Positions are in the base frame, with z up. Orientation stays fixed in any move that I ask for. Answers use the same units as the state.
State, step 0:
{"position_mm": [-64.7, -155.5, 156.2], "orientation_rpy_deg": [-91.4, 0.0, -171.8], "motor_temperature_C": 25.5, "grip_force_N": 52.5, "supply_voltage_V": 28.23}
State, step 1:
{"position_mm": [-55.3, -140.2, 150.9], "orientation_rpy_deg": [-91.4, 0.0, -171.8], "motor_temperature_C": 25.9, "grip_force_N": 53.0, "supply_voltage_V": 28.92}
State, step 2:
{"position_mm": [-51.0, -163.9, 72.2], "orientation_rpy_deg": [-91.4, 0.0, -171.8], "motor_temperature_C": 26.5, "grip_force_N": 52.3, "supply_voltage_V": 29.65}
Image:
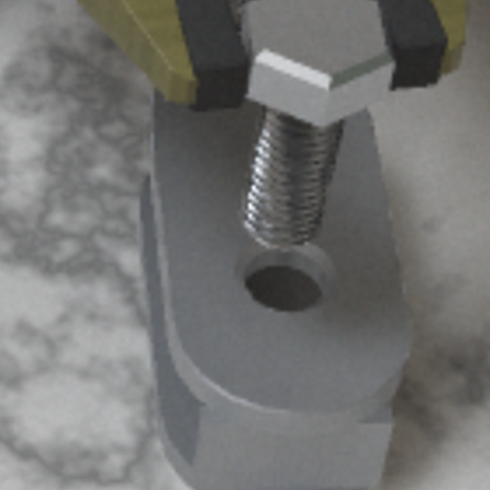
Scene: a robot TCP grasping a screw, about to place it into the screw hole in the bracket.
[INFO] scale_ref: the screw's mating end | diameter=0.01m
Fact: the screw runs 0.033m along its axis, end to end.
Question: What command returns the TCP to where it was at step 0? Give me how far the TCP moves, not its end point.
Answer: [-13.7, 8.4, 84.0]

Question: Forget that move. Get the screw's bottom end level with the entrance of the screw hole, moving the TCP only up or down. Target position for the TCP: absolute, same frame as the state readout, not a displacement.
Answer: [-51.0, -163.9, 50.0]

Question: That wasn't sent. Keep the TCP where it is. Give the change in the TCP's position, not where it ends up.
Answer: [0.0, 0.0, 0.0]
